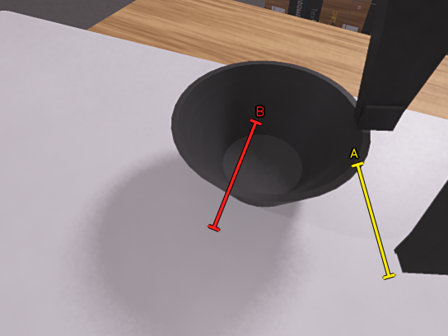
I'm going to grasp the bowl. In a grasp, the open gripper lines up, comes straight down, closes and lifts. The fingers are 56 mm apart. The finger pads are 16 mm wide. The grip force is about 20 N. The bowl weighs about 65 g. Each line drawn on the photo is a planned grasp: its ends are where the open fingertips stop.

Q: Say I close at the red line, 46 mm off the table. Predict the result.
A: The fingers miss it, and close on air.
